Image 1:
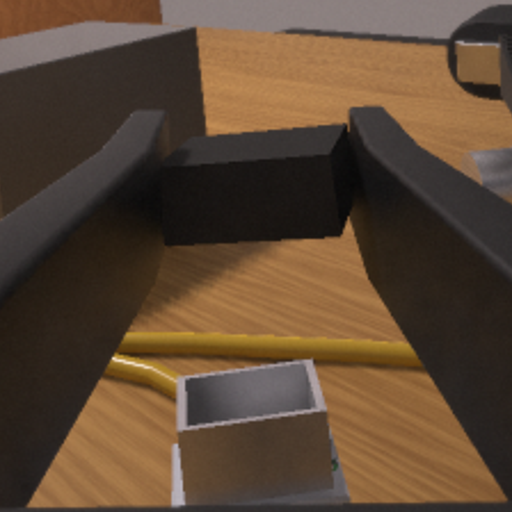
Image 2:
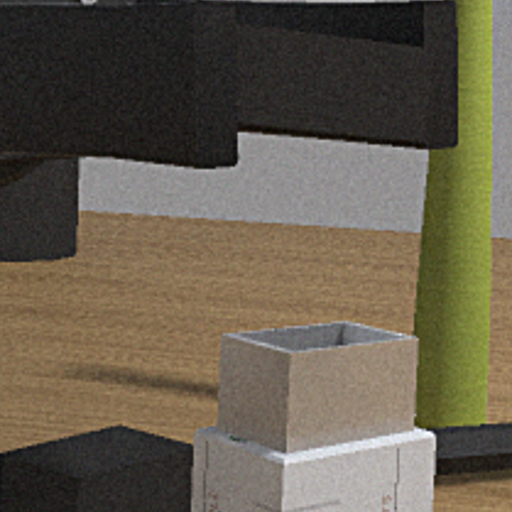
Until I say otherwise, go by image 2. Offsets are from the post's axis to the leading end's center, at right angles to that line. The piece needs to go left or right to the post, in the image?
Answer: Right
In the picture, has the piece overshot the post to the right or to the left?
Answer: It has overshot to the left.
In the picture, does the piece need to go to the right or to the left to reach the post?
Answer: It needs to go to the right.
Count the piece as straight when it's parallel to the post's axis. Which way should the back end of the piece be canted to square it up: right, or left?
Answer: It should be canted left.
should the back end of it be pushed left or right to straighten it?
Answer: left
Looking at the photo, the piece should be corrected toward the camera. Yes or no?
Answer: No
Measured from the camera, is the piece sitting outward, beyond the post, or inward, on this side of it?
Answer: Inward
